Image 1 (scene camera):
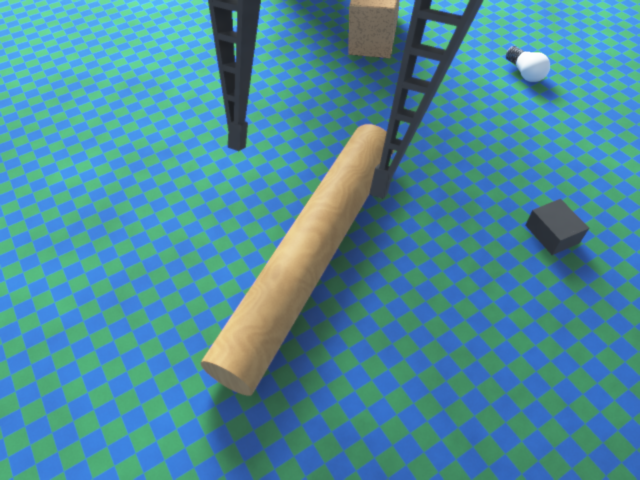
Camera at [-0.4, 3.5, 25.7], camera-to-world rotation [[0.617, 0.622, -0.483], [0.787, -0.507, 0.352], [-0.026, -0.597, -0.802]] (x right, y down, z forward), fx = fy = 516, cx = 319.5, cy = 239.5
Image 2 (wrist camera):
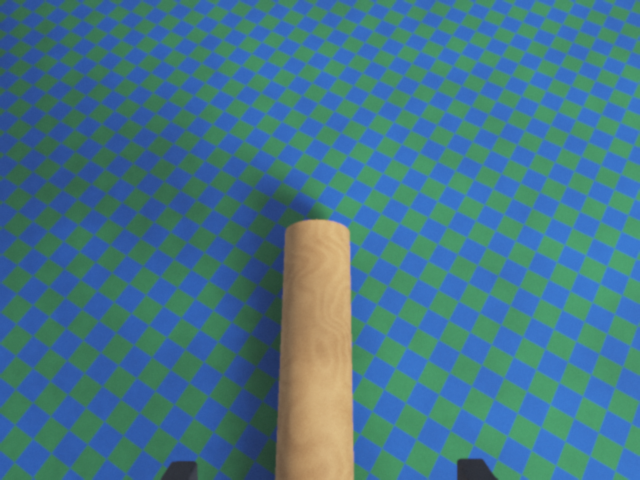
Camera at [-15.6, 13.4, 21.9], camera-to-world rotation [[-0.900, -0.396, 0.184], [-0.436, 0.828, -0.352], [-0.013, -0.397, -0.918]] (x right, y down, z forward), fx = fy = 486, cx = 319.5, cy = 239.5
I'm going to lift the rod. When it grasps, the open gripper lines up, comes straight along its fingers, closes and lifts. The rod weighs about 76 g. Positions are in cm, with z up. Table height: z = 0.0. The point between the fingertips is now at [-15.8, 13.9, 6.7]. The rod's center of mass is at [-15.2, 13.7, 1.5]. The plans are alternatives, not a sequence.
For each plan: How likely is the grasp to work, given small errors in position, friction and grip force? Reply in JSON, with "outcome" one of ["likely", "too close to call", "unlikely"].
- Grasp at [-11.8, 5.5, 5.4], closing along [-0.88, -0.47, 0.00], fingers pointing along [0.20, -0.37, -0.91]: {"outcome": "unlikely"}
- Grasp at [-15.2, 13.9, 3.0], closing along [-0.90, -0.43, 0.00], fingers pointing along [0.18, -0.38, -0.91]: {"outcome": "unlikely"}
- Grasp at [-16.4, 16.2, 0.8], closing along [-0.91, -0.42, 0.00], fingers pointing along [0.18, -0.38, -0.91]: {"outcome": "likely"}
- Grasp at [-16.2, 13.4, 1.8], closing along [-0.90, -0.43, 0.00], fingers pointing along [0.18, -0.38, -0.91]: {"outcome": "likely"}
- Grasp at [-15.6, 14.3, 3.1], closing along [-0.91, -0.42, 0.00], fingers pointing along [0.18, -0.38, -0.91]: {"outcome": "unlikely"}
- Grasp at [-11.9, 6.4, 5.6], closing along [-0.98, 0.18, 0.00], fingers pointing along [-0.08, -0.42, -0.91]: {"outcome": "unlikely"}
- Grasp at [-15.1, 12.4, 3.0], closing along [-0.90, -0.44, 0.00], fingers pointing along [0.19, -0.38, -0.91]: {"outcome": "unlikely"}
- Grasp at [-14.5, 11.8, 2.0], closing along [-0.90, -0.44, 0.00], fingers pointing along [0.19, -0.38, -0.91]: {"outcome": "likely"}
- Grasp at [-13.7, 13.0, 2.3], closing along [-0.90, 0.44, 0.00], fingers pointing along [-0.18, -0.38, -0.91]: {"outcome": "unlikely"}
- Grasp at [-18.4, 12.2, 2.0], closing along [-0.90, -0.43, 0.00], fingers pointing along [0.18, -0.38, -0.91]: {"outcome": "unlikely"}
